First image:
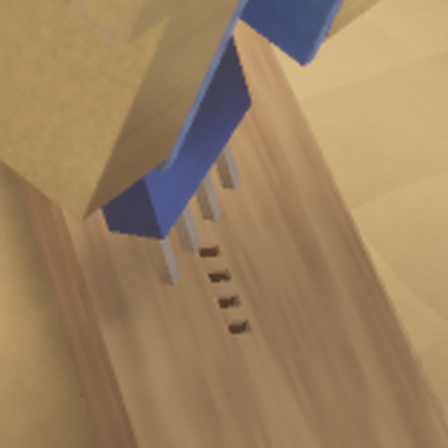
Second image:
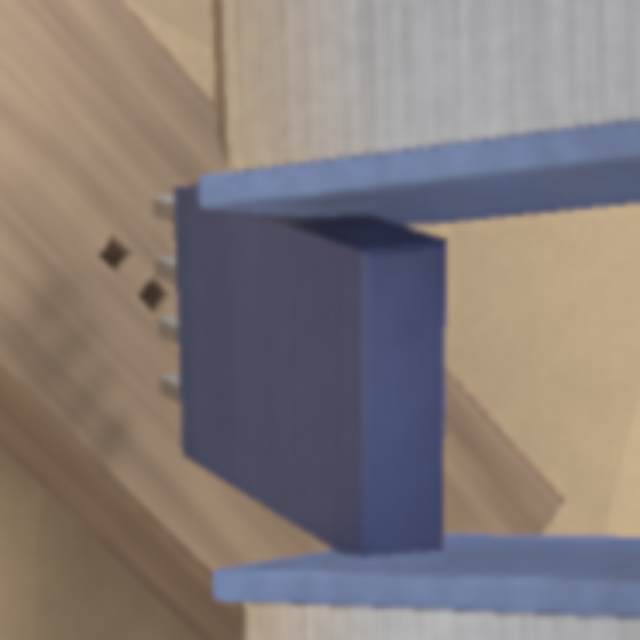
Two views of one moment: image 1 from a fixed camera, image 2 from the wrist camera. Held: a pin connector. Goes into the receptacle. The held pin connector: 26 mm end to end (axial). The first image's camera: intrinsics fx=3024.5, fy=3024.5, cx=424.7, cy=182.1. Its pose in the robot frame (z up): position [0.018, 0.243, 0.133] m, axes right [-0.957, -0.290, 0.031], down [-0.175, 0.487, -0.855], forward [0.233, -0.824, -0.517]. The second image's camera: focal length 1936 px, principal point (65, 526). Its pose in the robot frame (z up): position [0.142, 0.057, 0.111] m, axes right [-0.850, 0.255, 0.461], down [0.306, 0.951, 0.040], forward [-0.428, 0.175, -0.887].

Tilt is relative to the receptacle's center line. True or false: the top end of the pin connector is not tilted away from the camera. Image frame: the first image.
True
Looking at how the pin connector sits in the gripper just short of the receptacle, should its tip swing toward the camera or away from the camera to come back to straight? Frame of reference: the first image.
Its tip should swing 10° toward the camera.
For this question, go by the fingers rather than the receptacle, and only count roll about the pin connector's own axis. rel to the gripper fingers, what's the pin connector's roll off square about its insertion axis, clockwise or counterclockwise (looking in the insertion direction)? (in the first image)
counterclockwise
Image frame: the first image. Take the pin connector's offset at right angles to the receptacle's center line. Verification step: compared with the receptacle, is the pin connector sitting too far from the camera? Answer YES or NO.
YES
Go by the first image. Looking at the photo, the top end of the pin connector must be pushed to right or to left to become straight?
right
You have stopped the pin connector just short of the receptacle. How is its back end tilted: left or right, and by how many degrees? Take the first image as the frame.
Left, 13°
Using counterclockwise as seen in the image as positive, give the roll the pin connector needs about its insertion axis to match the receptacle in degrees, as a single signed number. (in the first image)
39
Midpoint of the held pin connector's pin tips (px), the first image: (202, 231)
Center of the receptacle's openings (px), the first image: (222, 287)
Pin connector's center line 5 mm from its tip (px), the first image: (186, 181)
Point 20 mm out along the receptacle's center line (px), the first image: (221, 50)
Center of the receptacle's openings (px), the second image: (171, 316)
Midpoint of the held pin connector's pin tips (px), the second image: (164, 295)
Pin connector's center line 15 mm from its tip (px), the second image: (288, 353)
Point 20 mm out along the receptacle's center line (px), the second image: (372, 293)
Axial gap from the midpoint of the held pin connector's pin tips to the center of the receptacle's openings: 3.5 mm
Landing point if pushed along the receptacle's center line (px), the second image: (134, 299)
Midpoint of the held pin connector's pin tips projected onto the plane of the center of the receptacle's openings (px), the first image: (202, 271)
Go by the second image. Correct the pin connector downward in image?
Yes
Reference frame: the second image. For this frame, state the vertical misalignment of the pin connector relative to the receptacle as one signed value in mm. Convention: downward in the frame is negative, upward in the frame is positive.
+1.2 mm
